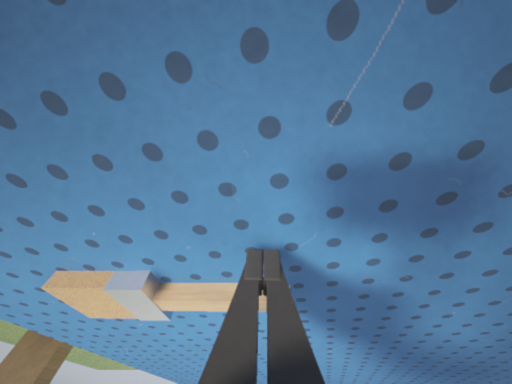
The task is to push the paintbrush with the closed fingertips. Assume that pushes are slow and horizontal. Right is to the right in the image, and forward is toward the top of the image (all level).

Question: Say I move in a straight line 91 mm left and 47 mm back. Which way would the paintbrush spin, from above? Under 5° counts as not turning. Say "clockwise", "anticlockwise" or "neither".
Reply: anticlockwise

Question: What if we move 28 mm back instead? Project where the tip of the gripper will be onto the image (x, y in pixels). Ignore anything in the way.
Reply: [262, 282]
